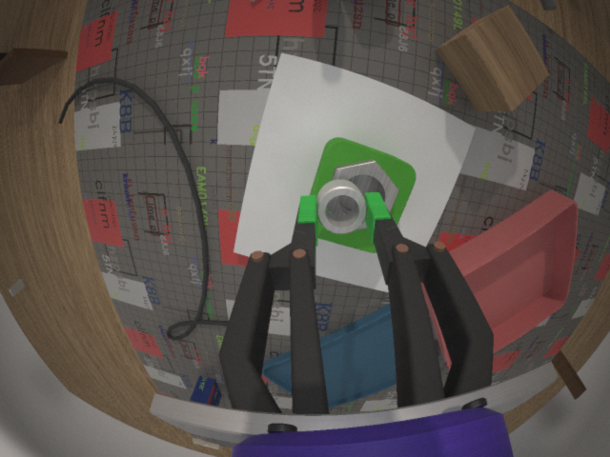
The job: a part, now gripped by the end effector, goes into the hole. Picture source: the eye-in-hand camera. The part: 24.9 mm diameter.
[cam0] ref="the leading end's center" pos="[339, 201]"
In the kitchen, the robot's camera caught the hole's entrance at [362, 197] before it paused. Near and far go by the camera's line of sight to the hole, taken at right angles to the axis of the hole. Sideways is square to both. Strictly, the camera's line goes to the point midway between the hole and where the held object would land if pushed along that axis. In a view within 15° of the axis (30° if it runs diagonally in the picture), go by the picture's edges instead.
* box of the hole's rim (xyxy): [339, 174, 385, 219]
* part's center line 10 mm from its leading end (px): [341, 207]
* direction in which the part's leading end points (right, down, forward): [0.04, -0.41, 0.91]
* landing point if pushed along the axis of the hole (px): [338, 198]

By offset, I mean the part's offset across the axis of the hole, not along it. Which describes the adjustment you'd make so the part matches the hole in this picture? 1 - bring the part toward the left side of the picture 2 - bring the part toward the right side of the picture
2

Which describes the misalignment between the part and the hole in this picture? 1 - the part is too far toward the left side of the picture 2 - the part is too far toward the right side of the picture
1
